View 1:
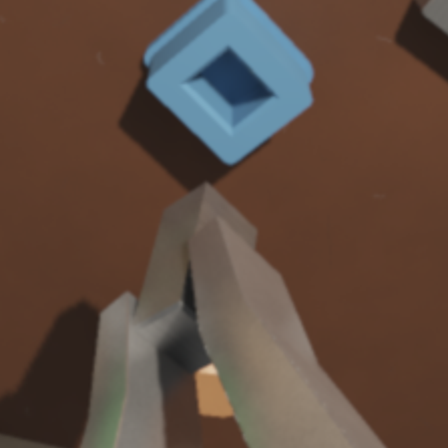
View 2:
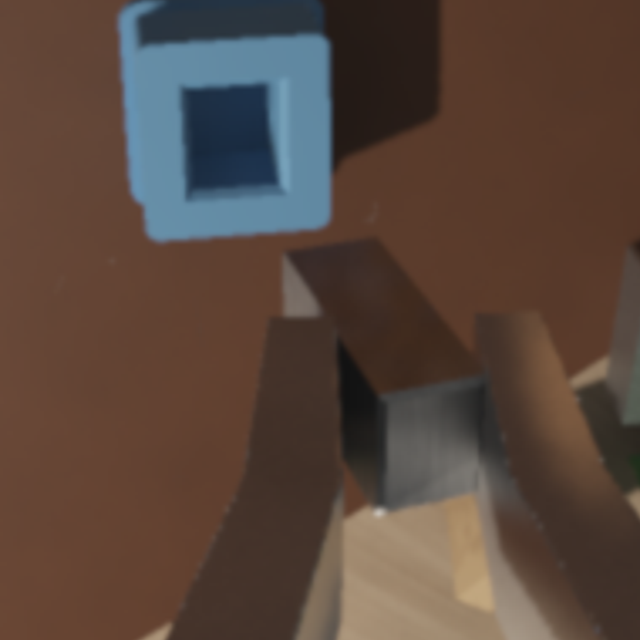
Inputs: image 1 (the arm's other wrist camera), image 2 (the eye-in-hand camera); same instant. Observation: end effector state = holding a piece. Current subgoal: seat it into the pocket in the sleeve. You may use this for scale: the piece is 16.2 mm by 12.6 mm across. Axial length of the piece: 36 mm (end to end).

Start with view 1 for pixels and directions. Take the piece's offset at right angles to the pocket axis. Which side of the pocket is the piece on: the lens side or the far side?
the far side

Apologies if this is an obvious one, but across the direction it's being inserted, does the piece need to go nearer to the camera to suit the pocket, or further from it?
nearer

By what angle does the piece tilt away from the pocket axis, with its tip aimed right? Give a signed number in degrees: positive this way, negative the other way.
+7

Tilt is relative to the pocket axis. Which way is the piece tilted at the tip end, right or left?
Right

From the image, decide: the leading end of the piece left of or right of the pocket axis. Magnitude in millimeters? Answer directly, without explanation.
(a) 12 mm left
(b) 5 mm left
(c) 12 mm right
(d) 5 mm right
b

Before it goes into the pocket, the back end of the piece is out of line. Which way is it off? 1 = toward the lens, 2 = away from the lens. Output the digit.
2

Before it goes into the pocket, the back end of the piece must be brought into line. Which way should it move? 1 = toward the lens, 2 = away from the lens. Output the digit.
1

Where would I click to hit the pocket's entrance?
(230, 91)

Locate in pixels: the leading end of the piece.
(211, 217)

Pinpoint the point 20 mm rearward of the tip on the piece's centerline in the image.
(197, 282)

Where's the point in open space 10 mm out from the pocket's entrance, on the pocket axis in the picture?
(230, 108)

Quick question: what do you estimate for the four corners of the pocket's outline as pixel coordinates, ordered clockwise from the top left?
(186, 85), (227, 50), (273, 98), (232, 130)

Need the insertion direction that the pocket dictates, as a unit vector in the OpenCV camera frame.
[0.10, -0.56, 0.82]

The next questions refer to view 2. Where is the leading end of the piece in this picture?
(328, 296)

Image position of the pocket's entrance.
(235, 140)

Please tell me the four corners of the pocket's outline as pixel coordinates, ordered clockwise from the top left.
(188, 90), (279, 84), (281, 187), (193, 194)

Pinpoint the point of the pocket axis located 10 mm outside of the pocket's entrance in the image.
(242, 164)

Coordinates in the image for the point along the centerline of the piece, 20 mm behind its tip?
(382, 375)

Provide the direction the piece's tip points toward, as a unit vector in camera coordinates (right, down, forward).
[-0.29, -0.45, 0.84]

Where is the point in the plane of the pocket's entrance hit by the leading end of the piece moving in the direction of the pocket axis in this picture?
(274, 136)

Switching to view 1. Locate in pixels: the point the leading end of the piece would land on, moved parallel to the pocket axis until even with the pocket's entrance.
(212, 106)

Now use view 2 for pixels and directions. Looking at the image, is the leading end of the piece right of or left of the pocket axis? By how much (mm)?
6 mm right
